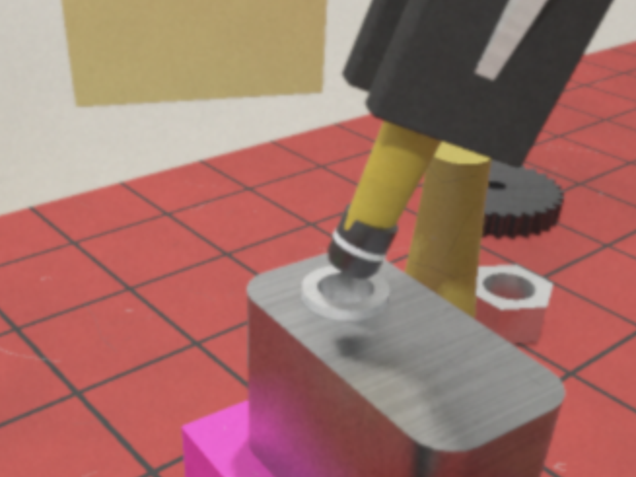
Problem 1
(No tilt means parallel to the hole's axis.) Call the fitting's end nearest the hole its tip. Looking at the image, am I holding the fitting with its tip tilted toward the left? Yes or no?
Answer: Yes

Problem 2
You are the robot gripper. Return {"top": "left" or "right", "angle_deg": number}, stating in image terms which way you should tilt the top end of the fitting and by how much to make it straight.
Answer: {"top": "left", "angle_deg": 19}

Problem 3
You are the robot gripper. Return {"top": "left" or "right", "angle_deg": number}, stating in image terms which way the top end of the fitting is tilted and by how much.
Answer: {"top": "right", "angle_deg": 19}

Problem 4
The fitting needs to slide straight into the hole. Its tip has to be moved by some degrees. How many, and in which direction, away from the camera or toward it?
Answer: 6 degrees, away from the camera.

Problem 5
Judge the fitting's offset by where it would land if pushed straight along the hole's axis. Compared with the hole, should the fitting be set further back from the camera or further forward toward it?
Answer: Further back
